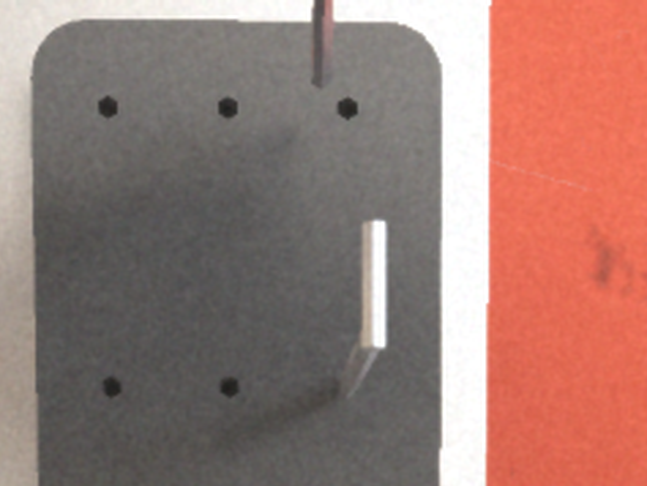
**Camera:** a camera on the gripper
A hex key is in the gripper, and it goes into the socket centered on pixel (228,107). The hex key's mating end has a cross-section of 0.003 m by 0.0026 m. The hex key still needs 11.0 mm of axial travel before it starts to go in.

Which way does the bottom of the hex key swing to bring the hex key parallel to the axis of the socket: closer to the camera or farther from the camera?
Farther
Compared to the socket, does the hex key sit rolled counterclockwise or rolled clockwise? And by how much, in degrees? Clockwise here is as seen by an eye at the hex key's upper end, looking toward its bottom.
Unclear from this view: probably between 23° clockwise and 8° counterclockwise. I'd look again from closer, or from another side.
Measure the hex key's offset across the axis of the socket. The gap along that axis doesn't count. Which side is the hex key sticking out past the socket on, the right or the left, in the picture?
right
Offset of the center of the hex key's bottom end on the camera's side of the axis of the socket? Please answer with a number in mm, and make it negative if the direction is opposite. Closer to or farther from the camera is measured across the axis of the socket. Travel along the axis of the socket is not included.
0.0
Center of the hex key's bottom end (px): (321, 78)
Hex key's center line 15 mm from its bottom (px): (322, 15)
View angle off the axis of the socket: 23°
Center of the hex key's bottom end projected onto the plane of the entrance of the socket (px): (315, 113)
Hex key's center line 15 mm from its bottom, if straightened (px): (329, 21)
